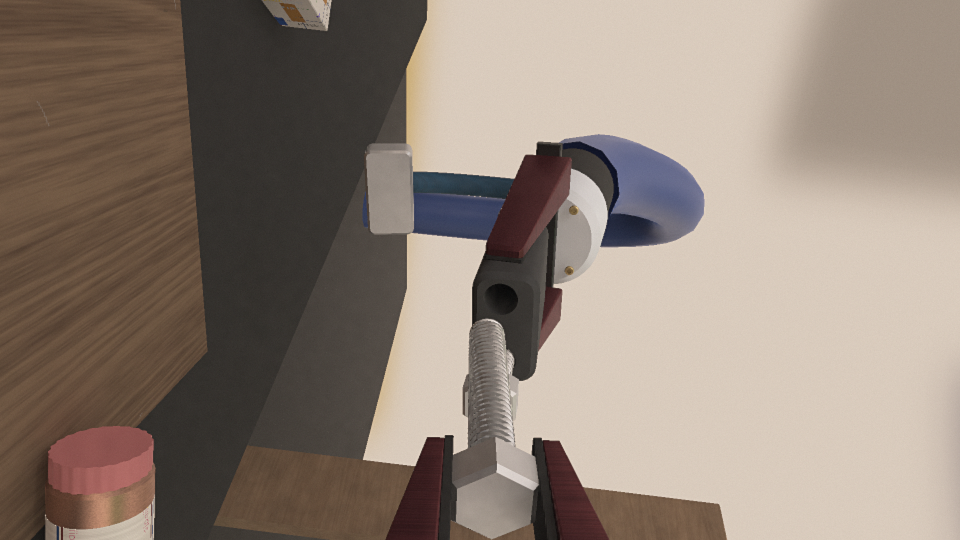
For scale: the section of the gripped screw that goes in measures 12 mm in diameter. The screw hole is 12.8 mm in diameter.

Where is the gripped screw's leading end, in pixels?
(486, 333)
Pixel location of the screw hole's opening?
(500, 299)
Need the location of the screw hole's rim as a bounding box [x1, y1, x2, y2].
[483, 283, 517, 314]
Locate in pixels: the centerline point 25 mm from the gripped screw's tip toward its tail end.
(488, 375)
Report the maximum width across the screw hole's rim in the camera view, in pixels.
35
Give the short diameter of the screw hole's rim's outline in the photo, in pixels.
31
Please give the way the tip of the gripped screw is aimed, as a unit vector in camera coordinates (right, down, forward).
[-0.01, -0.39, 0.92]
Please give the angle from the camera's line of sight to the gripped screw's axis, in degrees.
29
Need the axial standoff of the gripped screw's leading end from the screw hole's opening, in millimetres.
26
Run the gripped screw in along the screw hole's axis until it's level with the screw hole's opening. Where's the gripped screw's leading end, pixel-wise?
(496, 299)
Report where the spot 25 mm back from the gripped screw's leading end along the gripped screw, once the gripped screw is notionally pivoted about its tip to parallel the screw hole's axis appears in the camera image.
(474, 374)
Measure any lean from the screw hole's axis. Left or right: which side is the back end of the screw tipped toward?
Right
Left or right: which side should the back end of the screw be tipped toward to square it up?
Left
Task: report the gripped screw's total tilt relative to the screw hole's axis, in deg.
9
